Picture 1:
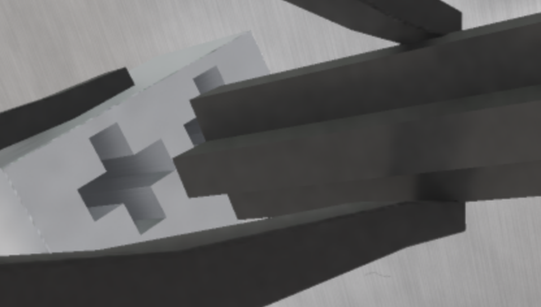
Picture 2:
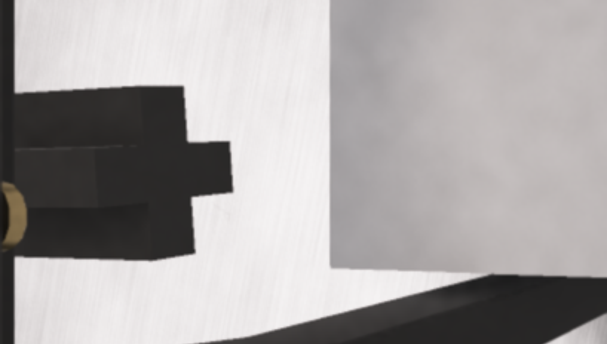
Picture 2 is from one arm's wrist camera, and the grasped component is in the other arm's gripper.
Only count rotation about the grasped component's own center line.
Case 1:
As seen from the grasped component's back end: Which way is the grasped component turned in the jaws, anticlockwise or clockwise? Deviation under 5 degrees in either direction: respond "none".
Anticlockwise
